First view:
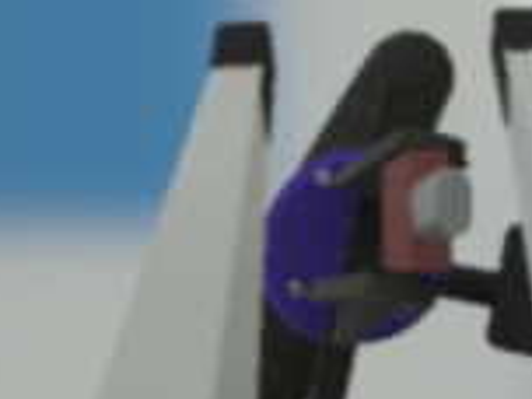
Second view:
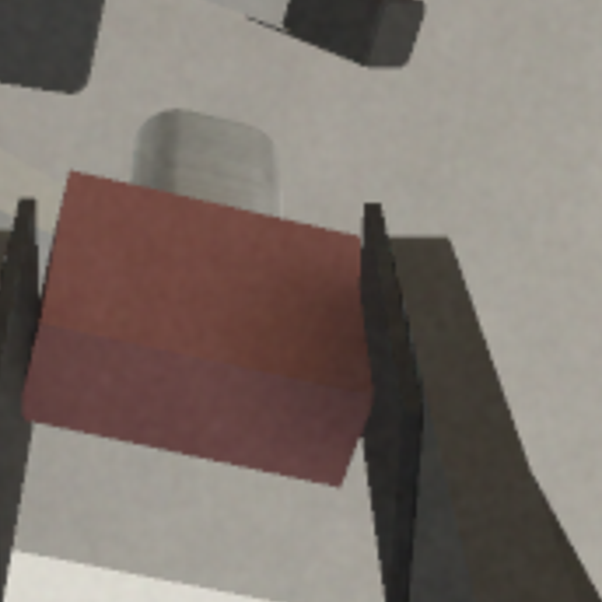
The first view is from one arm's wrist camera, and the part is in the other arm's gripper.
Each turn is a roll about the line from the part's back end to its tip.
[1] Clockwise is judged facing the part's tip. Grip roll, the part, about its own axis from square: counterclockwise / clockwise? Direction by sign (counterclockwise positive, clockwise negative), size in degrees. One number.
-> 13
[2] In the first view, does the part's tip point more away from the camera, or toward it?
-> Toward
